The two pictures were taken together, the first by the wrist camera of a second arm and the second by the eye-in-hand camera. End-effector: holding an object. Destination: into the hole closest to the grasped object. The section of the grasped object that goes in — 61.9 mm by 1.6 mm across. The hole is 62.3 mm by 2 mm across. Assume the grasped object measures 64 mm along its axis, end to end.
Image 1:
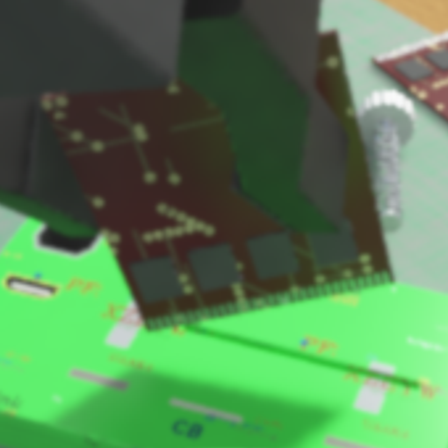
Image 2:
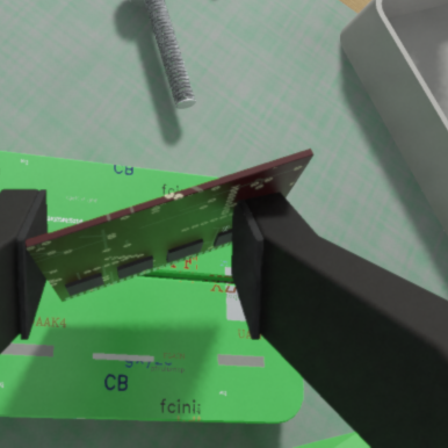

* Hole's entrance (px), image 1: (298, 355)
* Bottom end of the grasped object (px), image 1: (269, 307)
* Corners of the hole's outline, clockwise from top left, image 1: (187, 323), (416, 382), (414, 387), (184, 329)
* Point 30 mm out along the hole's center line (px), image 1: (300, 264)
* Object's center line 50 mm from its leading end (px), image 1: (208, 126)
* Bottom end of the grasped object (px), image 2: (163, 265)
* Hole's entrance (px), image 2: (172, 275)
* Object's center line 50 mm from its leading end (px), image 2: (170, 216)
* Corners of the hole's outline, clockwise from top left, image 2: (77, 264), (260, 279), (261, 286), (76, 271)
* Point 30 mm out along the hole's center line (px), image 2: (206, 253)
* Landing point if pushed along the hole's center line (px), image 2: (149, 274)
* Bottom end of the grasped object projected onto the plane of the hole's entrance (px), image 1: (269, 348)
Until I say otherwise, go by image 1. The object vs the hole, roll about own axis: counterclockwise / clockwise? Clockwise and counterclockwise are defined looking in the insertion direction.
Counterclockwise
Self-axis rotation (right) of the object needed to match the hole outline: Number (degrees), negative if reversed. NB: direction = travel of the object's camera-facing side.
-19.8
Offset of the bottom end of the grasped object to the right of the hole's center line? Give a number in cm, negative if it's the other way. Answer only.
-0.72
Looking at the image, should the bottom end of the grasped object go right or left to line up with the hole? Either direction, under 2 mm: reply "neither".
Right
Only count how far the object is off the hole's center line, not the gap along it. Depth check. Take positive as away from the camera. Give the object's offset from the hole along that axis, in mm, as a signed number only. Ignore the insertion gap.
+2.0
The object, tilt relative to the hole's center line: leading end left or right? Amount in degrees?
Right, 15.0°
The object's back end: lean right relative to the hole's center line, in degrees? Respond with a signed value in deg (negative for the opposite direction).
-15.0
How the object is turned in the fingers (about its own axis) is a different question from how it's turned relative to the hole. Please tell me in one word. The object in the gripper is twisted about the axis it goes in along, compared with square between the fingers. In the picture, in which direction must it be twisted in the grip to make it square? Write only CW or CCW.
CW
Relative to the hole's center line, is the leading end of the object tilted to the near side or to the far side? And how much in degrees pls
Near side, 4.4°
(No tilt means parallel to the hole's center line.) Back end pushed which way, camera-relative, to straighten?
Toward the camera.
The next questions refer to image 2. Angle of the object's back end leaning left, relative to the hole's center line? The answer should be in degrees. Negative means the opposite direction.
15.6
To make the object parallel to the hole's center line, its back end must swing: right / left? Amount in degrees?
Right, 15.6°
